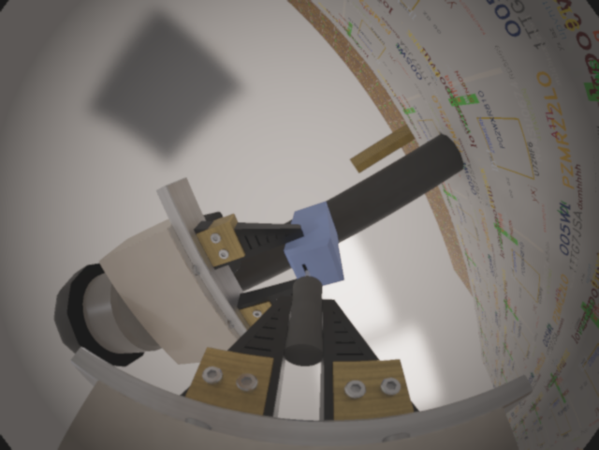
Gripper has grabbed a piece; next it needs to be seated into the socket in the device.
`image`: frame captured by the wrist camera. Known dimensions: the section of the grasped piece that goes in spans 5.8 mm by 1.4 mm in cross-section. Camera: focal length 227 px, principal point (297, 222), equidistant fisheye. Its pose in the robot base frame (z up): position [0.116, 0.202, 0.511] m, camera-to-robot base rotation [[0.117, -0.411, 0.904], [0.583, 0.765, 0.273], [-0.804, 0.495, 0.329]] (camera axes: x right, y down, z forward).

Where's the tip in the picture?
(308, 276)
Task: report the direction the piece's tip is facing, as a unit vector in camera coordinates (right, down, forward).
[0.08, -0.39, 0.92]
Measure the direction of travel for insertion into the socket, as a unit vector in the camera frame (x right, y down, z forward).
[0.08, -0.39, 0.92]
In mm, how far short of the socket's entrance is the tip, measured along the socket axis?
8 mm
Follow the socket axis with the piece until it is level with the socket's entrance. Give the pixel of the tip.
(309, 265)
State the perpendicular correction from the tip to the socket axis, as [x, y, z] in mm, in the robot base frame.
[-0.1, 1.0, 2.6]
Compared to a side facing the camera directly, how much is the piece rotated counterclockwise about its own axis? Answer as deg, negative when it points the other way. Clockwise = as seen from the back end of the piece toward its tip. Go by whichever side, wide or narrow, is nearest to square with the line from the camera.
+14
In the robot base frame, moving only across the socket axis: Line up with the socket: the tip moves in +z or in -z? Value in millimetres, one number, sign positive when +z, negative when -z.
+3
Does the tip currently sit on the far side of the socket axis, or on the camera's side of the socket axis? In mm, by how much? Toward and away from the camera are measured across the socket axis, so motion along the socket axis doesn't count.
2 mm to the camera's side
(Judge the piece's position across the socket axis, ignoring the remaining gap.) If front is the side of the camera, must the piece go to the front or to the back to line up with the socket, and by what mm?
To the back, 2 mm.
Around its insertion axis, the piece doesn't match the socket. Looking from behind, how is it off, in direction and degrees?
Clockwise by 8°
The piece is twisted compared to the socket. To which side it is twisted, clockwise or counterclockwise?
Clockwise
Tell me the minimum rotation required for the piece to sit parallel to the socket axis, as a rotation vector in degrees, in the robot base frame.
[0, 0, 0]
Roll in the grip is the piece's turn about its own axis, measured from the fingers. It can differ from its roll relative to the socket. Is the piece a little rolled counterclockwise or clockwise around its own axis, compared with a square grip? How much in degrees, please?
14° counterclockwise
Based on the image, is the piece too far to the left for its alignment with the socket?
No
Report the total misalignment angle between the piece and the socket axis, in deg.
0
